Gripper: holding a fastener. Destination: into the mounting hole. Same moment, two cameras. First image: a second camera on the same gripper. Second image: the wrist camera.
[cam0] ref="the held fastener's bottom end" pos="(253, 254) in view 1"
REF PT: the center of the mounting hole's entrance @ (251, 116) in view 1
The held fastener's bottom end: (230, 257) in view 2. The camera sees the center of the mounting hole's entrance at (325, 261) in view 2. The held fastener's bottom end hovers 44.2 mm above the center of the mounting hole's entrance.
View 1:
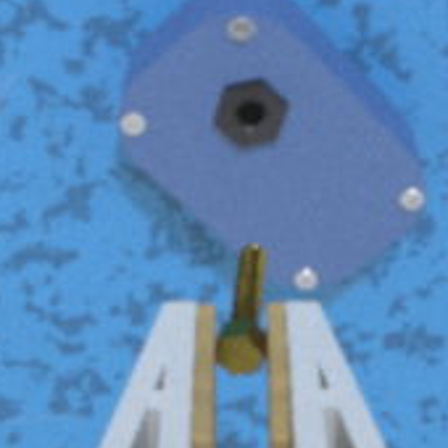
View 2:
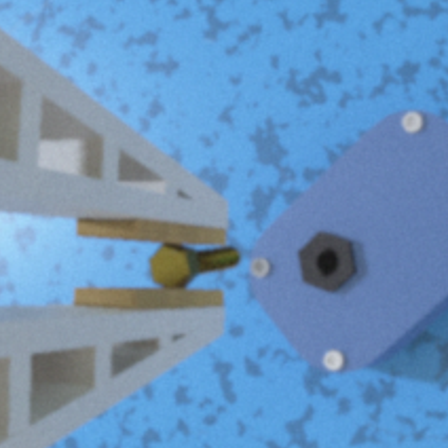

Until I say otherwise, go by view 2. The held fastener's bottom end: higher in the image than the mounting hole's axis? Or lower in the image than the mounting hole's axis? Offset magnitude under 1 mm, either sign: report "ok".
ok
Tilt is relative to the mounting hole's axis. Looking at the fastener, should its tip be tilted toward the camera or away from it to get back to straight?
toward
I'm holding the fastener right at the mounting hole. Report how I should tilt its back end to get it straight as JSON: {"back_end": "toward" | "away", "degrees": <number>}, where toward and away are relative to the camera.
{"back_end": "away", "degrees": 1.8}
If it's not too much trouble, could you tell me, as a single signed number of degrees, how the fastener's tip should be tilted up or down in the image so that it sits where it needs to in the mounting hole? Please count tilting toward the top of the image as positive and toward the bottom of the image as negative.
-5.0°
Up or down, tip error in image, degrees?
Up 5.0°
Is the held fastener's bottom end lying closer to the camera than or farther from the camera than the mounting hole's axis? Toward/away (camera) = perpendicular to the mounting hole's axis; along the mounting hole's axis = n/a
farther
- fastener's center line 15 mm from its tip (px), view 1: (244, 320)
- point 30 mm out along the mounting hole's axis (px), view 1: (253, 206)
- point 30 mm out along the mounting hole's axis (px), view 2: (268, 258)
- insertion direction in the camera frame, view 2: [0.41, 0.06, 0.91]
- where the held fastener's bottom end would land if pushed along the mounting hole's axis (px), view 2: (322, 262)
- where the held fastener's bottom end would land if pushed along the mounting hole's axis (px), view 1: (250, 112)
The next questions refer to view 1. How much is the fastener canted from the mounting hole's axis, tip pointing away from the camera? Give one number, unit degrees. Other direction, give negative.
-1.6
